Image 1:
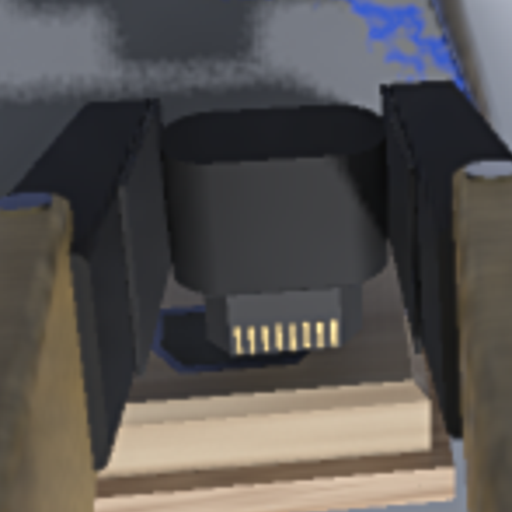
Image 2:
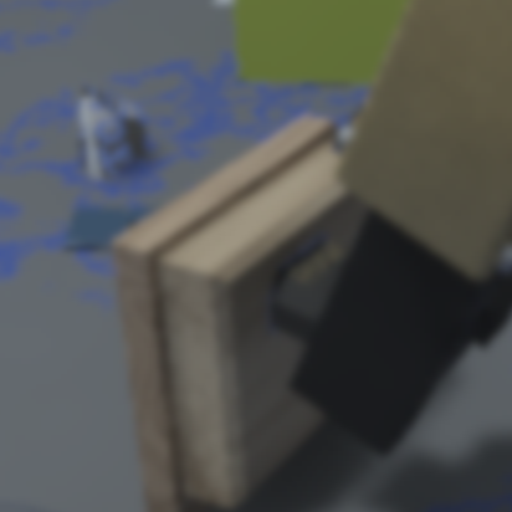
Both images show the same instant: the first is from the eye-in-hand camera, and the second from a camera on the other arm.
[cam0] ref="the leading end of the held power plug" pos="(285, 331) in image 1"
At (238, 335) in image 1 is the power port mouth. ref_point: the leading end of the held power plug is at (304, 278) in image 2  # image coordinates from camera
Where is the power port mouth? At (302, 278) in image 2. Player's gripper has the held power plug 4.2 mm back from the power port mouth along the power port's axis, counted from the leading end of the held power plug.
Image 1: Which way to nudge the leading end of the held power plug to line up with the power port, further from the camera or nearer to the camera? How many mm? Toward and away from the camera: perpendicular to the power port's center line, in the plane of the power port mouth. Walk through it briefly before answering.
Image 1: leading end at (285, 331), power port at (238, 335)
Image 2: leading end at (304, 278), power port at (302, 278)
Let g be the gap along the axis, d the offset away from image 1's camera, and s the offset to the right in image 1
s ≈ 5.7 mm
In image 1 it looks -0.3 mm out along the axis: 0.68 g + 0.73 d - 0.02 s = -0.3
In image 2 it looks 0.0 mm across the axis (down is positive): 0.8 d + 0.59 s = 0.0
Solving: g = 4.2 mm, d = -4.2 mm
Final answer: further, 4.2 mm
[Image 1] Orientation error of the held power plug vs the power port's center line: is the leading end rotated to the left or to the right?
left
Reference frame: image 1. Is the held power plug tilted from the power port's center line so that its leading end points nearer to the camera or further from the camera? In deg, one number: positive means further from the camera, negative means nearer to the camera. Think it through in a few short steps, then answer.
If it were straight, the held power plug would be seen about 43° from end-on
It's seen about 54° from end-on
Its rear end leans 54 - 43 = 11° further from the camera, so its leading end points nearer to the camera
Final answer: -11
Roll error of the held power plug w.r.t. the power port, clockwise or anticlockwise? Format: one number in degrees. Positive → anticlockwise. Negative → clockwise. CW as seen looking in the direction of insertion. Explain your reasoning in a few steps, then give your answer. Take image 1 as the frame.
Across its leading end, its midline runs from (208, 337) to (362, 325)
Matched to the power port, that would run from (208, 336) to (362, 326)
So it's rolled about 1° anticlockwise
Final answer: 1
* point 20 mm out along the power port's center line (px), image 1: (223, 215)
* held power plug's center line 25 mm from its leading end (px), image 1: (274, 147)
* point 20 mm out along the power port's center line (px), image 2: (409, 305)
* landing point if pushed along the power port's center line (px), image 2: (282, 273)
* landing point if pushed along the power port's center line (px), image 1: (287, 354)
